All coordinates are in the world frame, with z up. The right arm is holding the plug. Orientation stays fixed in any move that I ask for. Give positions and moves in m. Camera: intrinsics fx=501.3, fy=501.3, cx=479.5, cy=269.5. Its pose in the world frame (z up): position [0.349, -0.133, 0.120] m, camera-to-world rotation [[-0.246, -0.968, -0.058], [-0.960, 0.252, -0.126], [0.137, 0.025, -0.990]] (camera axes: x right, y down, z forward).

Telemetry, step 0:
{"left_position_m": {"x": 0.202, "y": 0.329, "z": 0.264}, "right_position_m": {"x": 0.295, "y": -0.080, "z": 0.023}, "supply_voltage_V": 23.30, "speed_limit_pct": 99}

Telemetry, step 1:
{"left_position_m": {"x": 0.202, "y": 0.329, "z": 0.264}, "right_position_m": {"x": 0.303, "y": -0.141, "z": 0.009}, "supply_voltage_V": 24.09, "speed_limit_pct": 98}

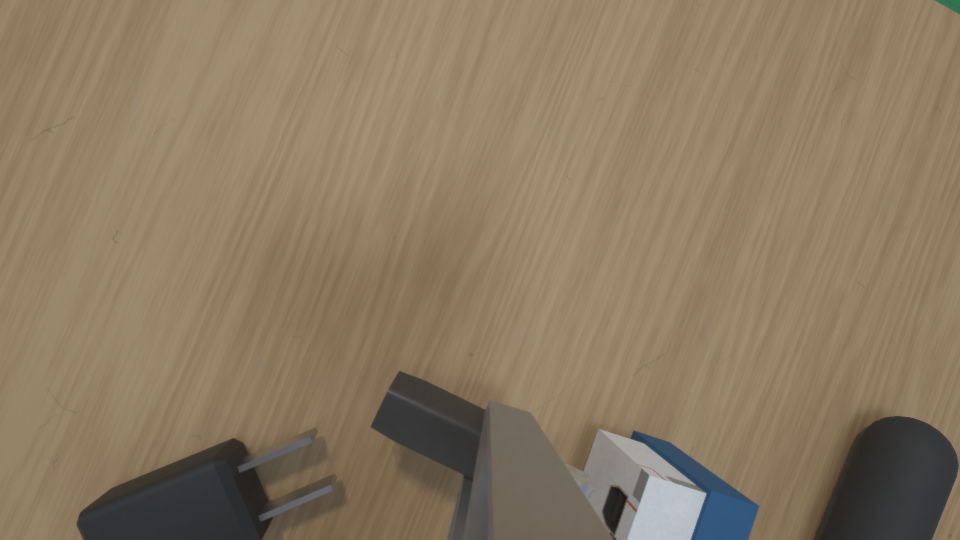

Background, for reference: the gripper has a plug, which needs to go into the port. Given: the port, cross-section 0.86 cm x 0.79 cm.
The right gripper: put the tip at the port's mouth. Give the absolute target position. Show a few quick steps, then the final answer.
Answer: Now at {"x": 0.303, "y": -0.141, "z": 0.009}
Move by {"x": -0.006, "y": -0.006, "z": -0.001}
x: 0.303 - 0.006 = 0.297
y: -0.141 - 0.006 = -0.147
z: 0.009 - 0.001 = 0.008
So: {"x": 0.297, "y": -0.147, "z": 0.008}
